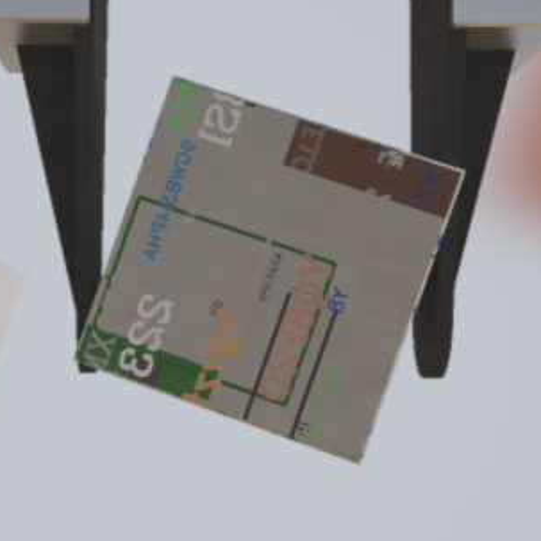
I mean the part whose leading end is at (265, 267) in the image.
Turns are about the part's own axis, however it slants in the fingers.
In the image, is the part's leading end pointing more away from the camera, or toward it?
Toward

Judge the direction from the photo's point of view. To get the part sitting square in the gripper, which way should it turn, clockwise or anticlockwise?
Anticlockwise

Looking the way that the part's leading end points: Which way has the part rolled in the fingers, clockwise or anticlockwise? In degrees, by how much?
19° anticlockwise
